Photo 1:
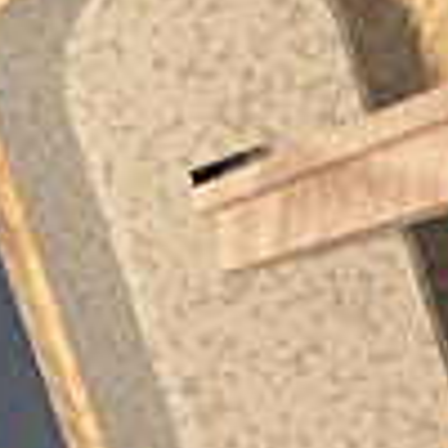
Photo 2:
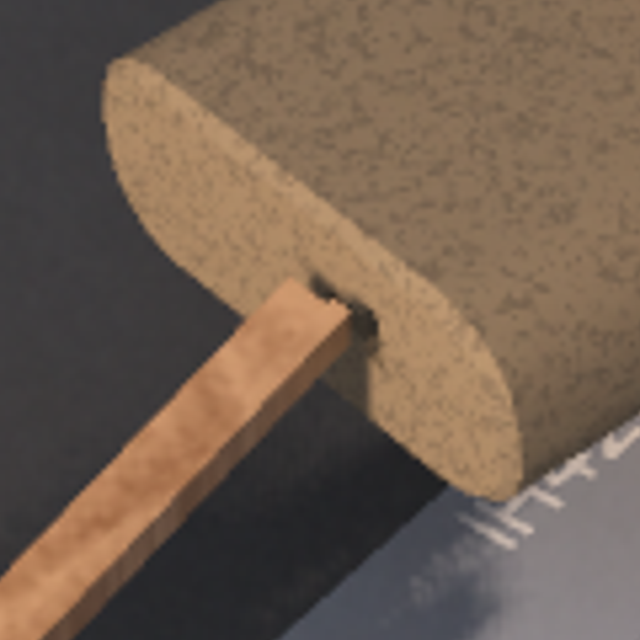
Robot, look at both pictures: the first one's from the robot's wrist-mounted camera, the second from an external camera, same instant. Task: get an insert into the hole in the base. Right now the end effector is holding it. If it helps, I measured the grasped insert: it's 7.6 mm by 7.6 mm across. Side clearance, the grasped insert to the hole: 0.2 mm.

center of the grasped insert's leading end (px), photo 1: (233, 230)
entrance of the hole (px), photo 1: (242, 197)
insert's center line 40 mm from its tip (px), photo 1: (430, 161)
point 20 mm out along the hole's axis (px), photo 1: (308, 213)
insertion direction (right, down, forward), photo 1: [-0.42, -0.03, 0.91]
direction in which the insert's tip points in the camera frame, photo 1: [-0.51, 0.18, 0.84]
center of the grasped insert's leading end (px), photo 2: (319, 305)
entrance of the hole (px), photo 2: (354, 321)
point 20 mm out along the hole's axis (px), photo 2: (195, 421)
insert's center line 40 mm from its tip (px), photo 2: (51, 587)
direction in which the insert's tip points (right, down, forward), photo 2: [0.58, -0.71, 0.39]
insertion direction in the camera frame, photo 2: [0.71, -0.53, 0.46]
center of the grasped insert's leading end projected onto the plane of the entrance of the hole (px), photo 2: (338, 293)
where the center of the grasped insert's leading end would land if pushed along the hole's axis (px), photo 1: (226, 228)
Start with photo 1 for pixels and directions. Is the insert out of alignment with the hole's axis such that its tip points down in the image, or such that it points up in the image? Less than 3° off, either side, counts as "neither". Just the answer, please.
down
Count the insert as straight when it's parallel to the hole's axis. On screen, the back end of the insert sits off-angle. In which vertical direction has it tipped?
Up
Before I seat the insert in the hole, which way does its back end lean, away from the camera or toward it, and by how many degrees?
Away from the camera, by 3 degrees.
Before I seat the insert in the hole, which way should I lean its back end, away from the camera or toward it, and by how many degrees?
Toward the camera, by 3 degrees.
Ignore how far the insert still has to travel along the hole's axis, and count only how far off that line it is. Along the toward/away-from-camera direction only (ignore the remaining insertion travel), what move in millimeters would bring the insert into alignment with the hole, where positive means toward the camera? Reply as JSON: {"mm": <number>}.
{"mm": -0.7}
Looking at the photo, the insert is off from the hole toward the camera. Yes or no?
Yes
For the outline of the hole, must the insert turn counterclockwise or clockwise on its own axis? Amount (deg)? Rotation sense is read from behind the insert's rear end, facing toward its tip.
counterclockwise, 19°
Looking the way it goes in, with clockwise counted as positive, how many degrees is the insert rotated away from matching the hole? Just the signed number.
+19
